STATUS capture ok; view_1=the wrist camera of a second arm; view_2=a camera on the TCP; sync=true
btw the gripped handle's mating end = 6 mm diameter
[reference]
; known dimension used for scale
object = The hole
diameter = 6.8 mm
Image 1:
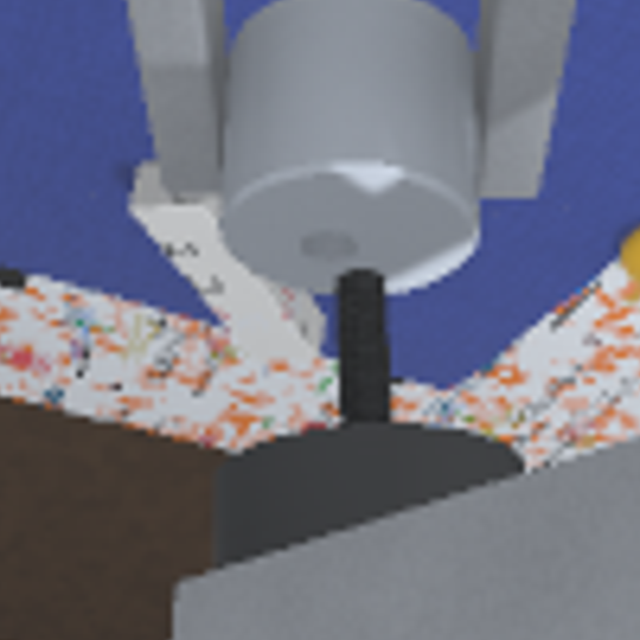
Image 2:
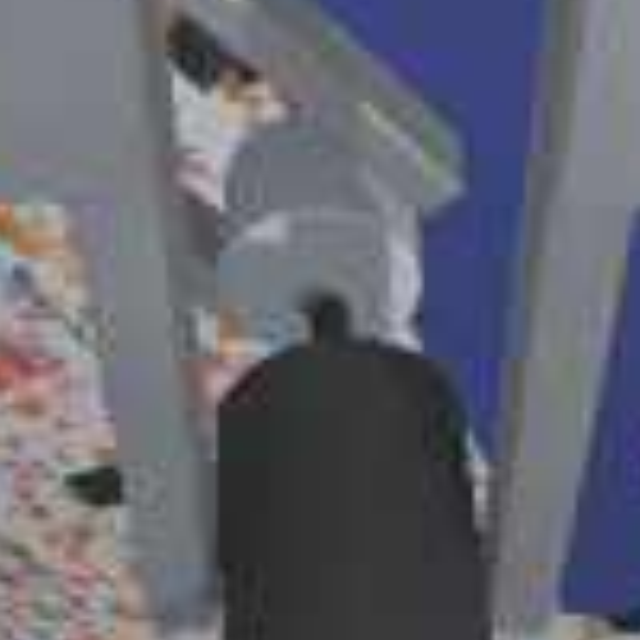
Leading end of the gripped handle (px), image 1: [360, 280]
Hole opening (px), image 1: [329, 246]
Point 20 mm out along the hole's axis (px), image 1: [325, 406]
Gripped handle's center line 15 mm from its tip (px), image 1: [365, 403]
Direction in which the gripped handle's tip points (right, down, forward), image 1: [-0.03, -0.93, 0.37]
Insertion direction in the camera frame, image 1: [0.02, -0.92, 0.39]
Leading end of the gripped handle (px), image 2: [328, 309]
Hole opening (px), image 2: [316, 303]
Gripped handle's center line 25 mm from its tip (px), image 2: [339, 434]
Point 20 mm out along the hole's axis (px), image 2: [315, 400]
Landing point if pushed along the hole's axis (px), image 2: [328, 286]
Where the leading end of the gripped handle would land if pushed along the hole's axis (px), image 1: [360, 241]
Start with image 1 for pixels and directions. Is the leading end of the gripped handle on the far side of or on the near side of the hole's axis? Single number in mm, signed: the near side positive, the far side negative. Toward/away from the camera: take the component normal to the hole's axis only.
1.3
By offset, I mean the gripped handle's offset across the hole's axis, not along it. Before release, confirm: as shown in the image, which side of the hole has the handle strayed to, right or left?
Right
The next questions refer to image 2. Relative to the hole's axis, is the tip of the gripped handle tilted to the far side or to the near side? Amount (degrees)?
1.1° to the far side
